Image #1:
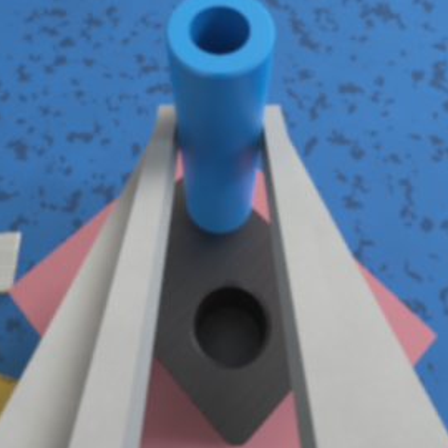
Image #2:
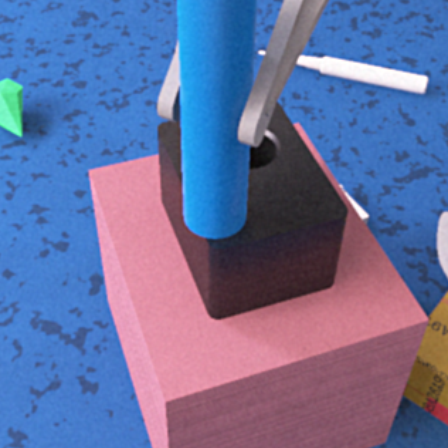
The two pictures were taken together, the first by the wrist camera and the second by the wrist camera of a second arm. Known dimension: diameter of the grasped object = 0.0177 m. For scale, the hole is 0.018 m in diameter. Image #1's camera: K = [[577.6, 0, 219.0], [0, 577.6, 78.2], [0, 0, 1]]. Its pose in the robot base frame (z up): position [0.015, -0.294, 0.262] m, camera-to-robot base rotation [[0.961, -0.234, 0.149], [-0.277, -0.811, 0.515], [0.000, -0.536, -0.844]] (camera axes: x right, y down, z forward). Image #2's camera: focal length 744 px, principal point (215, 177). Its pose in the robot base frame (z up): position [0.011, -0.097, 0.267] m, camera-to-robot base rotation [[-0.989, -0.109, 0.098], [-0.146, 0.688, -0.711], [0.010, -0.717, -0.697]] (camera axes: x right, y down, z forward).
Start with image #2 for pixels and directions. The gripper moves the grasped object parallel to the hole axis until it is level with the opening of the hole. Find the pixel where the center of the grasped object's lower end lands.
(215, 215)
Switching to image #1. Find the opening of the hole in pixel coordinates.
(230, 323)
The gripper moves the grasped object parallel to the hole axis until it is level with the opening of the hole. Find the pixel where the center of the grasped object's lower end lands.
(219, 200)
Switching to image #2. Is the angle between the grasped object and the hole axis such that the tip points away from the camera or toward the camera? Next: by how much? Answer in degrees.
0°
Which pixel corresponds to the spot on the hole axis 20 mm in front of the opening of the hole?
(251, 95)
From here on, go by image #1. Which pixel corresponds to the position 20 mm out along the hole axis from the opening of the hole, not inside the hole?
(231, 306)
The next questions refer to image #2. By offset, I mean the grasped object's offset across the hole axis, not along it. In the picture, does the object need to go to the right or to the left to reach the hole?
It needs to go to the right.
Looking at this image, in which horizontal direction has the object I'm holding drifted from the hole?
To the left.
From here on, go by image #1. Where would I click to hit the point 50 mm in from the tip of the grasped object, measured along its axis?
(219, 109)
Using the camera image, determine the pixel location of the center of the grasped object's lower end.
(219, 200)
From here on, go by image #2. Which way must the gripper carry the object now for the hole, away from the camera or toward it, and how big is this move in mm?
Away from the camera, 29.7 mm.
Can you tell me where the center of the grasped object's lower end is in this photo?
(215, 215)
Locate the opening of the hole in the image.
(248, 146)
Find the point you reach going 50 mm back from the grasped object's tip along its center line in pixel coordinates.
(216, 71)
